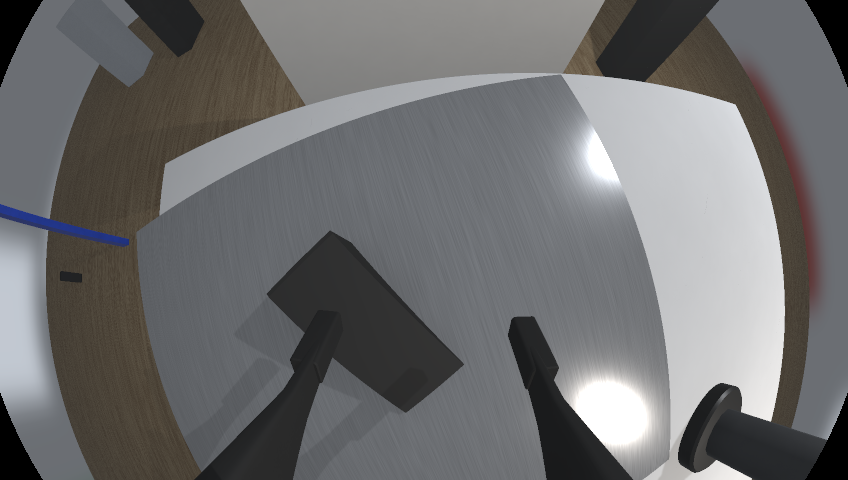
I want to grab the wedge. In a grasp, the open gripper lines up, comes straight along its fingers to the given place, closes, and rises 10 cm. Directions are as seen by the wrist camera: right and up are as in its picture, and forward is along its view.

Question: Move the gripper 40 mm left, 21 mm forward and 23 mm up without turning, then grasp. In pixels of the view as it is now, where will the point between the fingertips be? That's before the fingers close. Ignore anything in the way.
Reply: (340, 263)

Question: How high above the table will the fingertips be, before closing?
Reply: 26 mm

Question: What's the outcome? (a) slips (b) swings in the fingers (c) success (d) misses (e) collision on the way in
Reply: a

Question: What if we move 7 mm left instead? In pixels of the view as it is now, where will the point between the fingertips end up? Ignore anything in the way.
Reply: (406, 326)

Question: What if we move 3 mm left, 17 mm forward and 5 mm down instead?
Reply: (418, 325)
